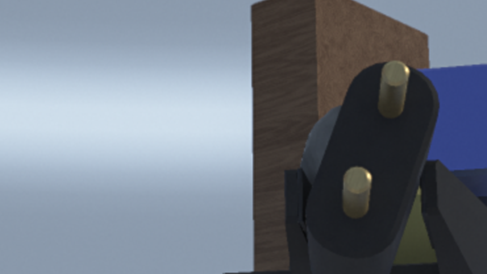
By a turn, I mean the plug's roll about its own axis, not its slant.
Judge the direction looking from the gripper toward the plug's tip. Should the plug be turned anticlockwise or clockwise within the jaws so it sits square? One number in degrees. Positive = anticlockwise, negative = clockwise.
-21.1
